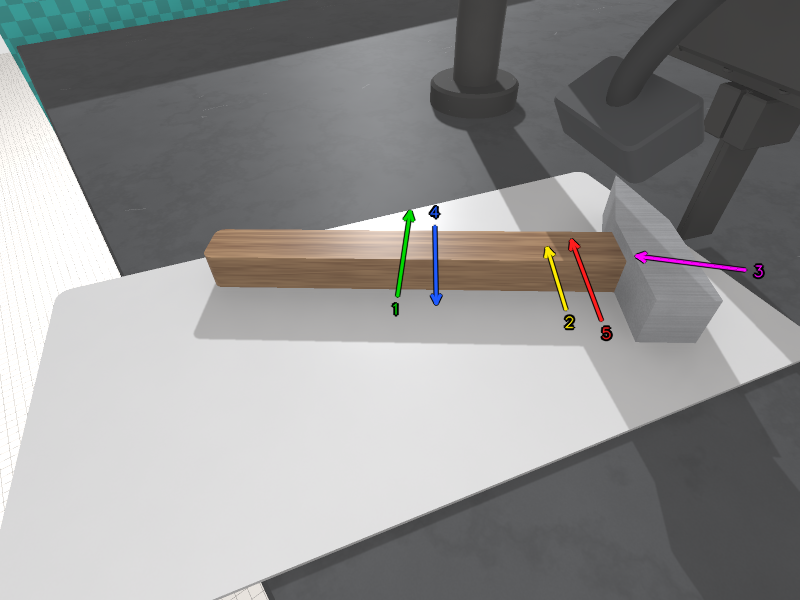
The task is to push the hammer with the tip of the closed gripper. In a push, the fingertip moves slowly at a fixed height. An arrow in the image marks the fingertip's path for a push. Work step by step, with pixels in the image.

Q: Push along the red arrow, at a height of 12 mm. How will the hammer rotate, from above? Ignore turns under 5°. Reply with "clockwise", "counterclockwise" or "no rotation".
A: Center of mass: (616, 261)
Path: (601, 320) to (571, 240)
Looking along the push, its line passes 19 mm left of the center of mass.
Pushing on the left turns it clockwise.
Answer: clockwise
